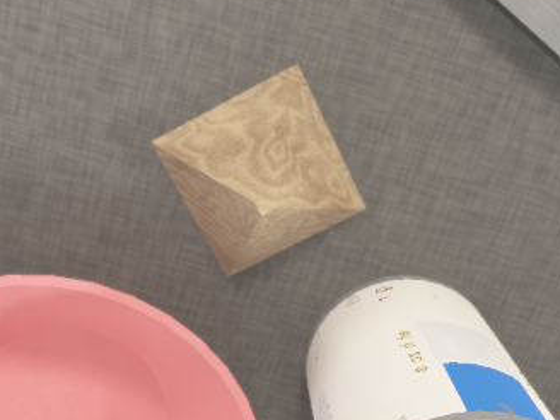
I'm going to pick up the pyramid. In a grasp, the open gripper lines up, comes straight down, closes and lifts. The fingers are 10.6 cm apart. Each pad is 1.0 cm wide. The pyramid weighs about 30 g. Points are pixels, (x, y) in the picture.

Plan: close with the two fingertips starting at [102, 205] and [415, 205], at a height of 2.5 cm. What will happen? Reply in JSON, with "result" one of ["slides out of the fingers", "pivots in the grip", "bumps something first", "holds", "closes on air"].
{"result": "slides out of the fingers"}
